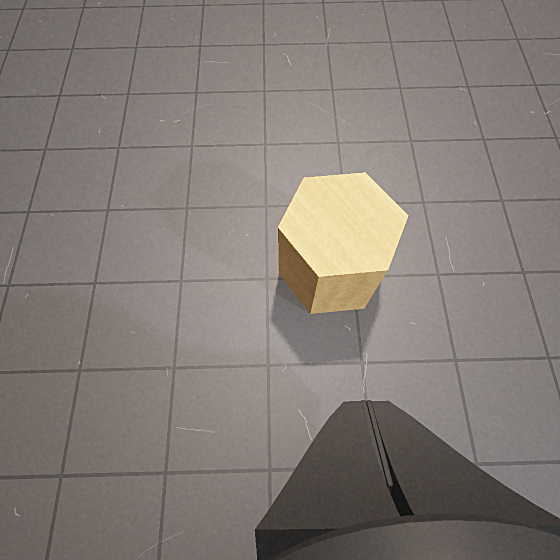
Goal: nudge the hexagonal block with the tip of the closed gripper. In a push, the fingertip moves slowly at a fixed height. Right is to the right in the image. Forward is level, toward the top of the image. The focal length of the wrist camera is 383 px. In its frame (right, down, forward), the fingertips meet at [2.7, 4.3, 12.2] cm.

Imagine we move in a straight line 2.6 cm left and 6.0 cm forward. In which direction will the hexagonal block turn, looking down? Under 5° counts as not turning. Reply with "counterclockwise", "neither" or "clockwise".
clockwise

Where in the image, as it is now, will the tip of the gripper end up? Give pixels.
[280, 248]

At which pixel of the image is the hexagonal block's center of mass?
[336, 247]

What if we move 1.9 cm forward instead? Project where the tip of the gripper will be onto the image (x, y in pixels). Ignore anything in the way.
[358, 354]

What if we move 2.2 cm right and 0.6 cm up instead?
[438, 412]
